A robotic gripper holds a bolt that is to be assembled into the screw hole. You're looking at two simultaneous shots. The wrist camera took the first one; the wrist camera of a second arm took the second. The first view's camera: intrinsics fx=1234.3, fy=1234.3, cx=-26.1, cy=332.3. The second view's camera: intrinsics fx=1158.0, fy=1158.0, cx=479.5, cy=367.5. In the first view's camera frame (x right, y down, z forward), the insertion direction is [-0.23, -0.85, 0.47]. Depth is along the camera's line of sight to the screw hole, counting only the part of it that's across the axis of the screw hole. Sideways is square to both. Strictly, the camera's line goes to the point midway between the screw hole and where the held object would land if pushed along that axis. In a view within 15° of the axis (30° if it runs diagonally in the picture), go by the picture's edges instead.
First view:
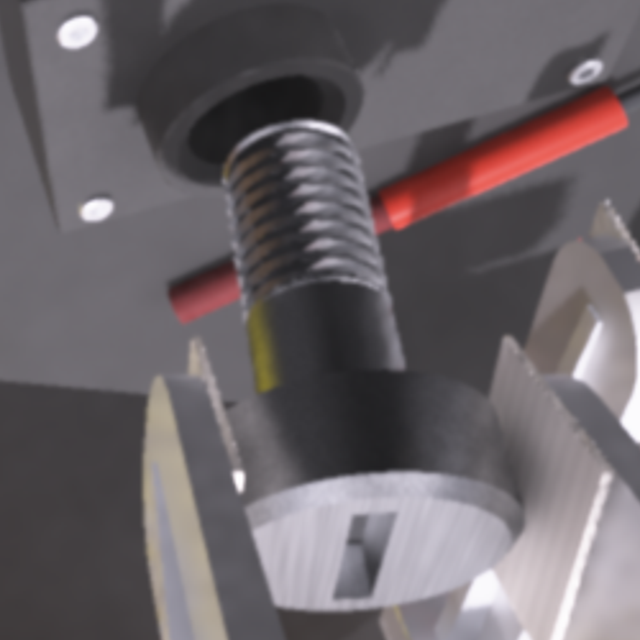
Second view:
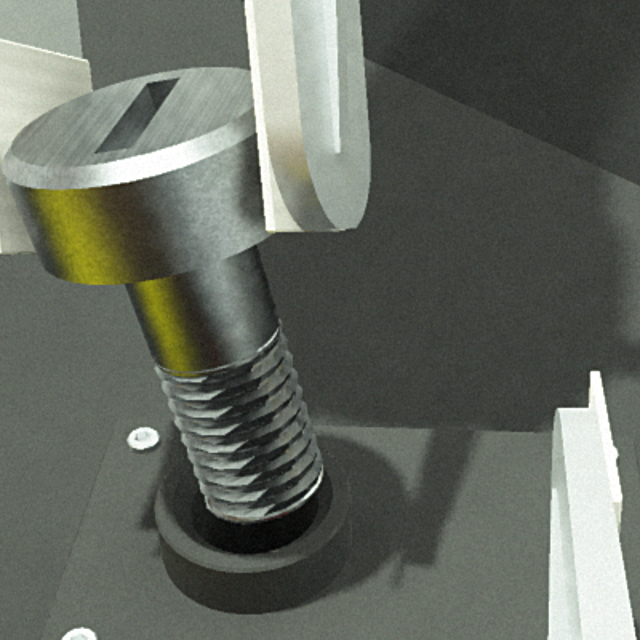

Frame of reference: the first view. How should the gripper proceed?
Tilt the bolt's back end 10° to the right and 10° further from the camera, pivoting on its tip. Move the bolt 1.6 mm to the left and 2.3 mm nearer to the camera. Then push it straight in.
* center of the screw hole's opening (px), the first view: (261, 134)
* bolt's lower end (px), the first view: (288, 160)
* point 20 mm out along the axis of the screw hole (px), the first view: (321, 272)
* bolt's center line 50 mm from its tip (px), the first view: (360, 547)
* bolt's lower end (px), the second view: (266, 486)
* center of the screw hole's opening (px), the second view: (253, 495)
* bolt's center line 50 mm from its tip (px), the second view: (143, 123)
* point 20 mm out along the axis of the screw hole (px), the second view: (241, 381)
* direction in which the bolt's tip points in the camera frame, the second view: [0.16, 0.83, 0.53]
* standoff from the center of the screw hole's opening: 3.6 mm
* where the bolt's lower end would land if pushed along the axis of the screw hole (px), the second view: (268, 505)
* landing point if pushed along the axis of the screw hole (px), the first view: (277, 137)
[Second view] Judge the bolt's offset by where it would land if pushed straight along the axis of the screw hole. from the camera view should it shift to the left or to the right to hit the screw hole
to the left
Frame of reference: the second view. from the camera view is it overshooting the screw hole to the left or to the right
to the right
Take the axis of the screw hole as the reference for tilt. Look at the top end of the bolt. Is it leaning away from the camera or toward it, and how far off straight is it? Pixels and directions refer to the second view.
Away from the camera, 10 degrees
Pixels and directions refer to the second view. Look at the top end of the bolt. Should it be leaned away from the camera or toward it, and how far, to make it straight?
Toward the camera, 10 degrees
